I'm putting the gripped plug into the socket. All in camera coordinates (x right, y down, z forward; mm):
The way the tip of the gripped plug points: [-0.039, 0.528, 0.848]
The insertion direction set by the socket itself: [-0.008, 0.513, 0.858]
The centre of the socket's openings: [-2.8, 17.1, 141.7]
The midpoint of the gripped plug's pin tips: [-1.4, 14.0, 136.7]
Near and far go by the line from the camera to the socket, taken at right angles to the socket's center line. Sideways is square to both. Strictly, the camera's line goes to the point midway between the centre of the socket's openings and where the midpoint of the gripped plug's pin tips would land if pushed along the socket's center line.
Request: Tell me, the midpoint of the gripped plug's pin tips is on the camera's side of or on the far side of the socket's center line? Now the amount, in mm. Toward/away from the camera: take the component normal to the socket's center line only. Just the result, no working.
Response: 0 mm

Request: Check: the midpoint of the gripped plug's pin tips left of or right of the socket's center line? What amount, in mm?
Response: Right, 1 mm

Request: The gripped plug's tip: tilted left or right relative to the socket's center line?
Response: Left

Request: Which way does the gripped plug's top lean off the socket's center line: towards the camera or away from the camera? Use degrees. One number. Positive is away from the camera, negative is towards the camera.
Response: +1
